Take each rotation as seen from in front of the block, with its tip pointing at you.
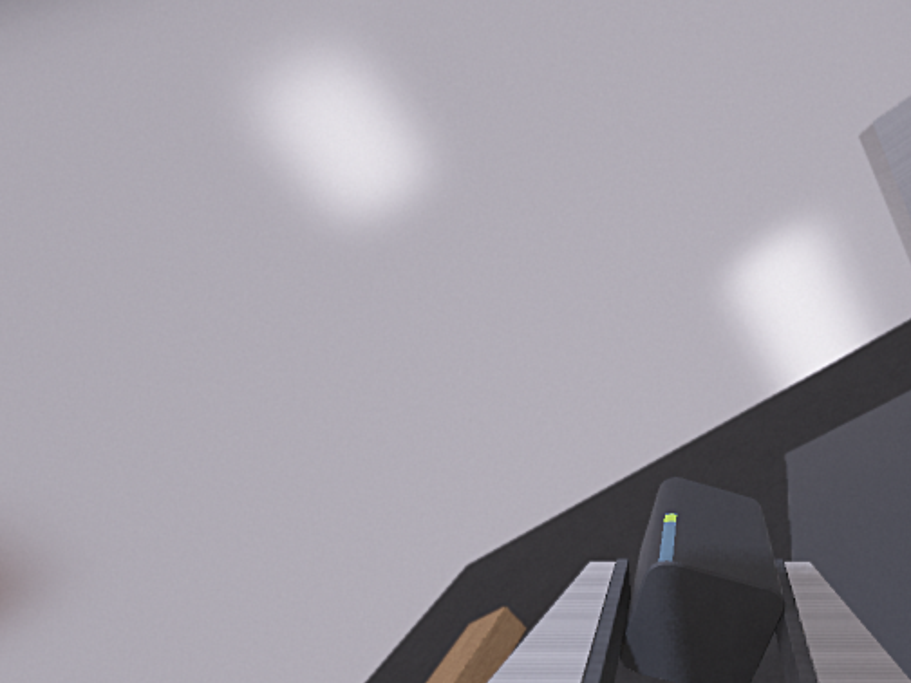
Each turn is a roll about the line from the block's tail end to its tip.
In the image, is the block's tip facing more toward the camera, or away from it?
Away
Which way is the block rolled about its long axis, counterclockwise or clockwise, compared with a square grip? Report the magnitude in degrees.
Counterclockwise, 17°
